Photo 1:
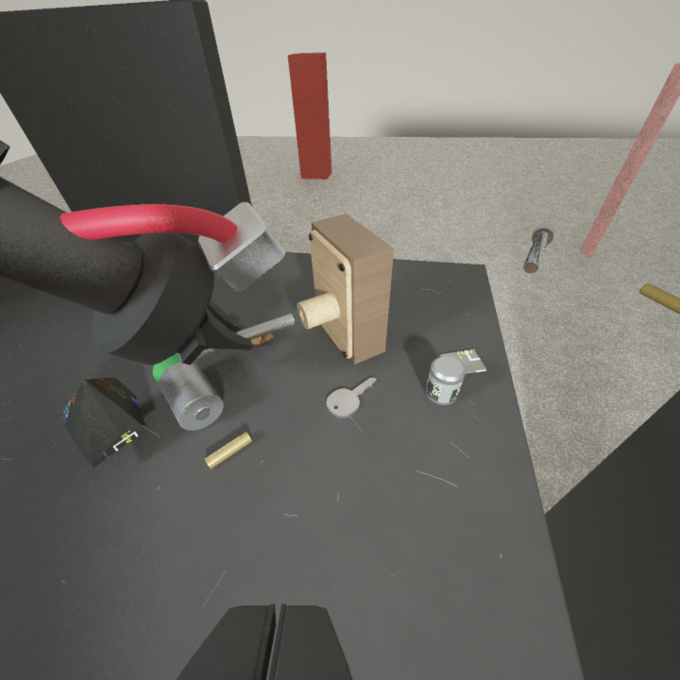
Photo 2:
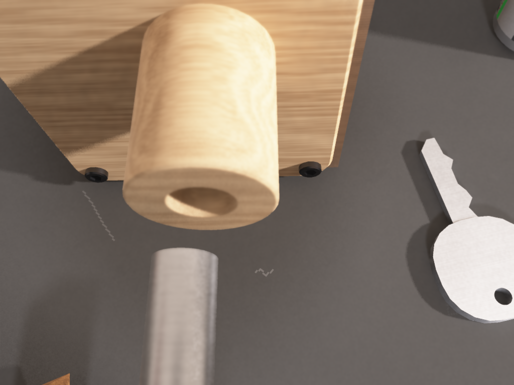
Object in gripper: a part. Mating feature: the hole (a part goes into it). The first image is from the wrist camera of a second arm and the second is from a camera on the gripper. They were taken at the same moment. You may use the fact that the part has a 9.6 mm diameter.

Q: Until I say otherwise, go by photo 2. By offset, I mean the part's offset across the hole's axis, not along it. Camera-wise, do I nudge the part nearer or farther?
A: nearer
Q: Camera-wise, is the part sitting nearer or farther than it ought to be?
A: farther
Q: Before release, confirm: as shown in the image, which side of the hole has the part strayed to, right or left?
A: Left
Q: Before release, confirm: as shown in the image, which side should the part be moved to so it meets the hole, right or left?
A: Right
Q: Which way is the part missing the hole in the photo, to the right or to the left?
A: It's missing it to the left.
